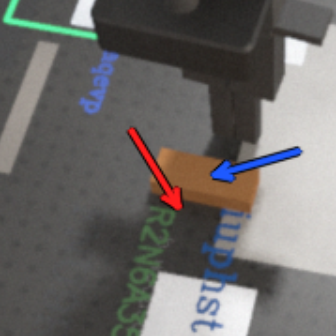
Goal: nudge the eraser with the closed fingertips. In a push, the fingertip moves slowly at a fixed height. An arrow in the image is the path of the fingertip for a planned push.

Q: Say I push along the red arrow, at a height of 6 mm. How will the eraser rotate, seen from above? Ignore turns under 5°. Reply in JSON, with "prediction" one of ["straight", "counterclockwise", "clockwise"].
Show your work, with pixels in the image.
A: The push goes from (131, 130) to (178, 206).
In the image, it goes mostly down.
The center of mass is at (205, 180).
The push's line passes left of the center of mass.
Pushing down, left of the center of mass, turns it counterclockwise.
Answer: {"prediction": "counterclockwise"}
